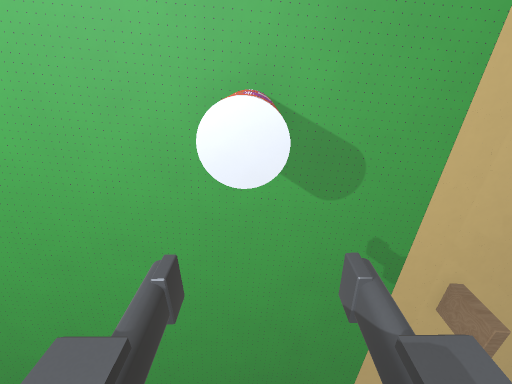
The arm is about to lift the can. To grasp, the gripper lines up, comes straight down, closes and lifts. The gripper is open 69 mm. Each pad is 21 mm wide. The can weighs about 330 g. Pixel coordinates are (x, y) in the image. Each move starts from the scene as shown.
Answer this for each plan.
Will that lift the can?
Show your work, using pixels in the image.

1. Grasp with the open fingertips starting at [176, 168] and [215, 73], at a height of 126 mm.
Way in: clear.
Between the pads: nothing. They close 4 mm short of it.
Answer: No

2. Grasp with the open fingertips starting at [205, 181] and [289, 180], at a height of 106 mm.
Way in: clear.
The fingers overlap it by 16 mm from their tips.
They meet a corner or a slope.
That's too steep for friction to hold.
Answer: No
